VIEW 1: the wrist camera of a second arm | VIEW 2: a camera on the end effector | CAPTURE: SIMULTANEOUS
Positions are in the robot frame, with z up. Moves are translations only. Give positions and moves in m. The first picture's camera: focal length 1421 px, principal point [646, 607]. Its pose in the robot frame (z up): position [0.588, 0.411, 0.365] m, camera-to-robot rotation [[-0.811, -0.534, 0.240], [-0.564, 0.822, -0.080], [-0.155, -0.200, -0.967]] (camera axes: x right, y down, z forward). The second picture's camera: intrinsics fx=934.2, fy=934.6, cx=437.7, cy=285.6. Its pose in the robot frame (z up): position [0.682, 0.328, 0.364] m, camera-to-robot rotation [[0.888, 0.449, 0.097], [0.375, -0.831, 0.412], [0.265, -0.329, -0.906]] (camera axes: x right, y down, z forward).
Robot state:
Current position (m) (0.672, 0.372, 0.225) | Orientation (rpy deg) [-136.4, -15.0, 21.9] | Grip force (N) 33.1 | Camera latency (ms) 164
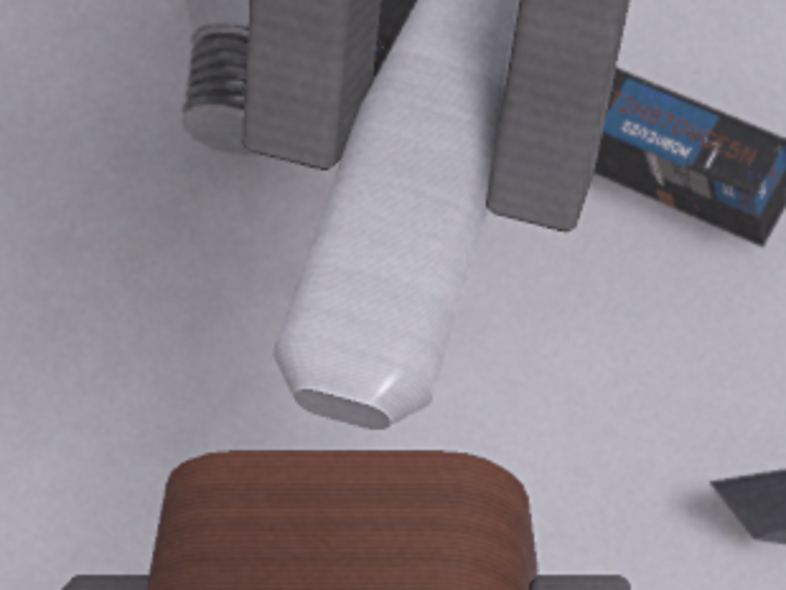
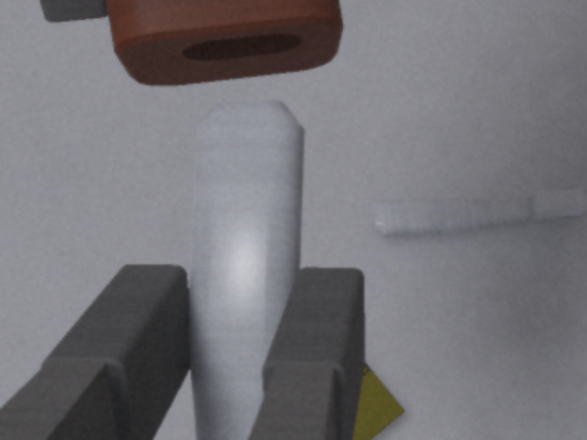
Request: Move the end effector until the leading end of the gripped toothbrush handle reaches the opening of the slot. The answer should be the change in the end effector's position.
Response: (-0.006, 0.008, 0.000)
